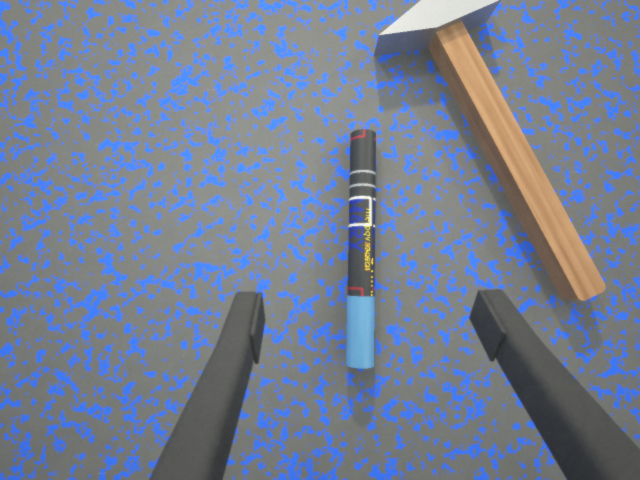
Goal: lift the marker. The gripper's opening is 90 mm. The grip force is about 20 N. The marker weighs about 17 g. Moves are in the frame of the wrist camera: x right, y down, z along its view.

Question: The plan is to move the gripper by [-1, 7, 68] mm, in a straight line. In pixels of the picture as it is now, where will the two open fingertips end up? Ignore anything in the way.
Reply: [280, 297] and [424, 296]

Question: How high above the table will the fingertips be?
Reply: -1 mm

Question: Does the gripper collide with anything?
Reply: Yes

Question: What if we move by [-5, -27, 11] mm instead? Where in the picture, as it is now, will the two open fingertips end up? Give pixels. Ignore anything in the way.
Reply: [258, 242] and [452, 240]

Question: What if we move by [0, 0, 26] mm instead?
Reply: [272, 296] and [450, 294]

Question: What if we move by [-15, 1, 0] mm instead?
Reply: [230, 308] and [439, 306]

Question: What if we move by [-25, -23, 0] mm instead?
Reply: [206, 251] and [415, 249]
